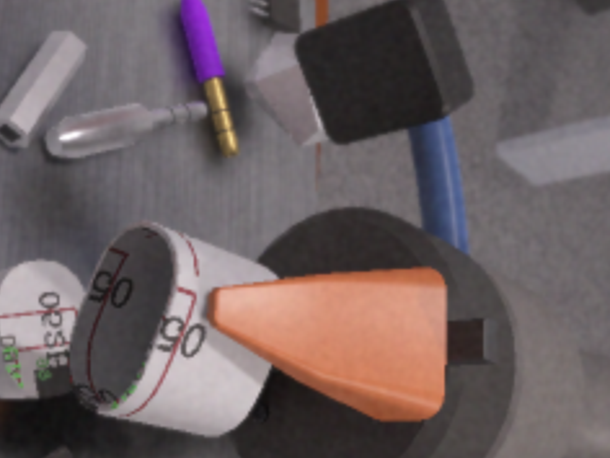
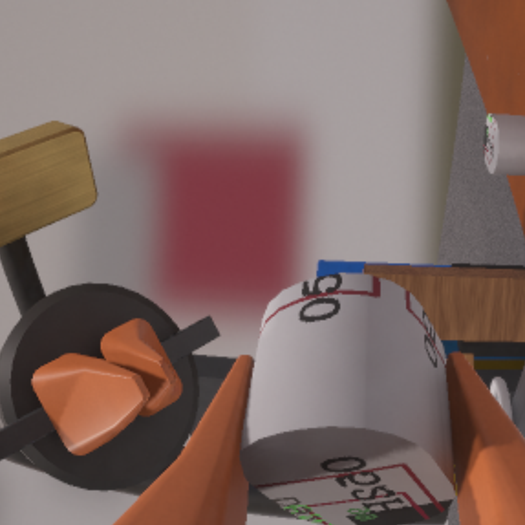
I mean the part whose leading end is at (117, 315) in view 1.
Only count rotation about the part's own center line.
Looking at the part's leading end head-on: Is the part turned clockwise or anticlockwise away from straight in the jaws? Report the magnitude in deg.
26.1 deg clockwise
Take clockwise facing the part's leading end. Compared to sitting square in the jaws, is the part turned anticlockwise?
No
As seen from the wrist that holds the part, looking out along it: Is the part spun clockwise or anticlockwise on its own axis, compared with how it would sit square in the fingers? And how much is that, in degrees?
26.1 deg anticlockwise
